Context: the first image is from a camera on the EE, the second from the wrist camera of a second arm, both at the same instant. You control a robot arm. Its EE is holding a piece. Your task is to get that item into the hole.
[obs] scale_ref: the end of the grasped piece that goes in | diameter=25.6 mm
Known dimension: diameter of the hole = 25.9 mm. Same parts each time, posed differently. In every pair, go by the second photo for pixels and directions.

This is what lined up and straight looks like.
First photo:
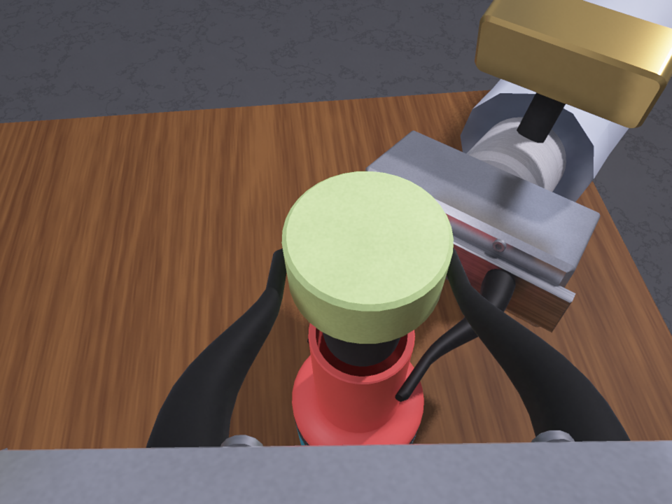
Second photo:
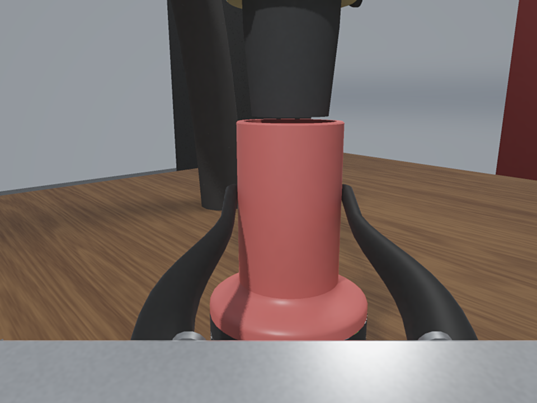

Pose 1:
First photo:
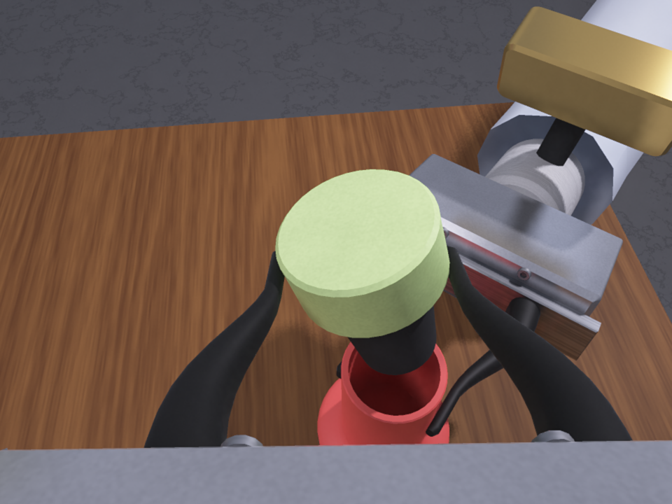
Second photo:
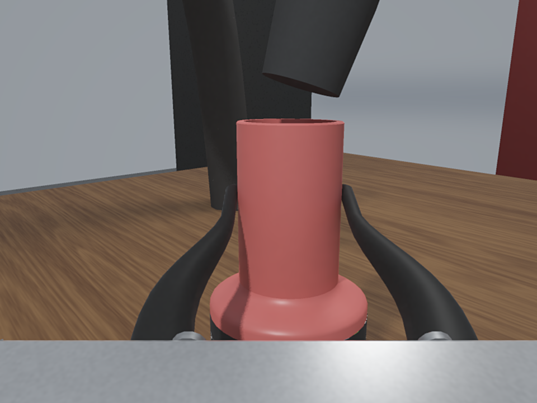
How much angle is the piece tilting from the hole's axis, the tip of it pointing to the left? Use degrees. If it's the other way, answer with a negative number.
17

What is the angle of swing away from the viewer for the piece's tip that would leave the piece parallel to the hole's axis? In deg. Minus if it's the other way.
4
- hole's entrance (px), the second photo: (290, 121)
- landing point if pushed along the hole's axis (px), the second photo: (300, 121)

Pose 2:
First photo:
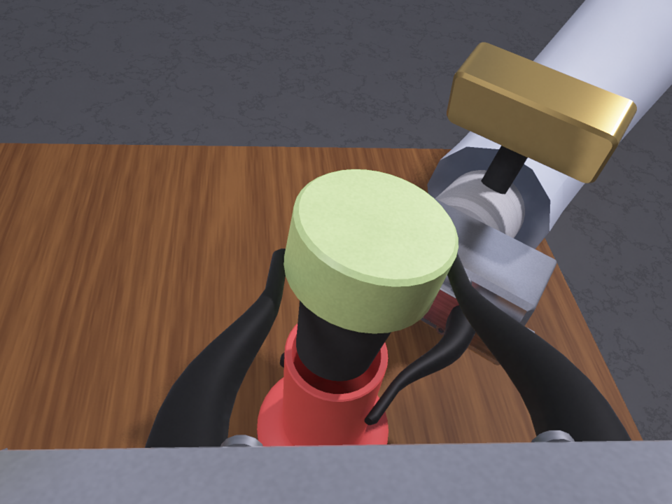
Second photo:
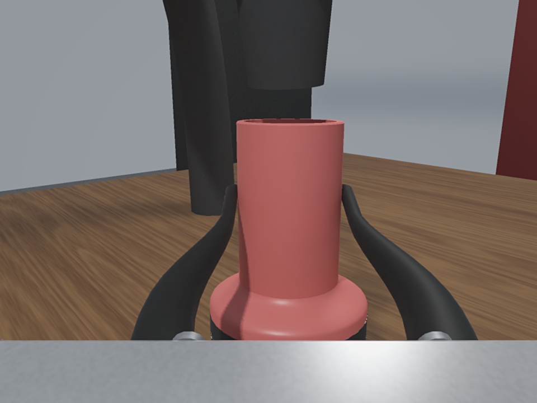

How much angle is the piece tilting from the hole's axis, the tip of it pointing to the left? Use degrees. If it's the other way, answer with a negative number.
-2

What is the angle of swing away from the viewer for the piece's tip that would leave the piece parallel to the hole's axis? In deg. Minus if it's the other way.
-8
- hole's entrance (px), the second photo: (290, 121)
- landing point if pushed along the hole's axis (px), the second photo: (285, 120)

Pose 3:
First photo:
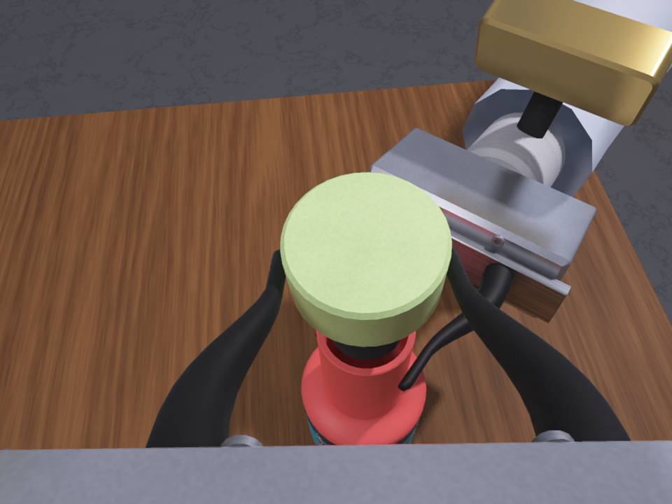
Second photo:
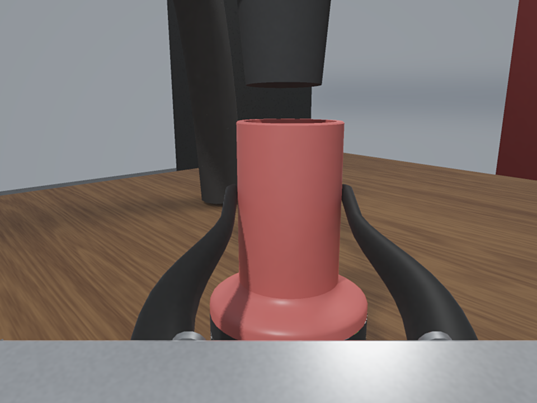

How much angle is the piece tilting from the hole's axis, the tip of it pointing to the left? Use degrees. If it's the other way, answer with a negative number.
0

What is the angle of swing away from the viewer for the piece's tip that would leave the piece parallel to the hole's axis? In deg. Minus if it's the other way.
3
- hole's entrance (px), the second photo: (290, 121)
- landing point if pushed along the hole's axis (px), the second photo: (283, 120)

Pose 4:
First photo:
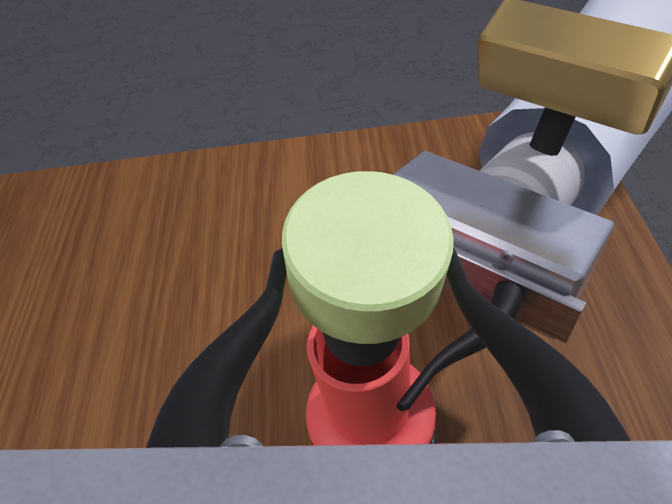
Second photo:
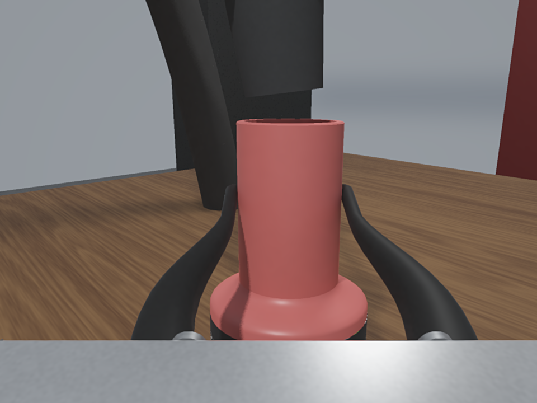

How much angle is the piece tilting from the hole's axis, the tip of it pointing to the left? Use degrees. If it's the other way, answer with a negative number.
-7

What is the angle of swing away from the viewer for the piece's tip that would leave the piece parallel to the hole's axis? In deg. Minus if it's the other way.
-1
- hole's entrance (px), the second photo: (290, 121)
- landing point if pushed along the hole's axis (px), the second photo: (283, 121)
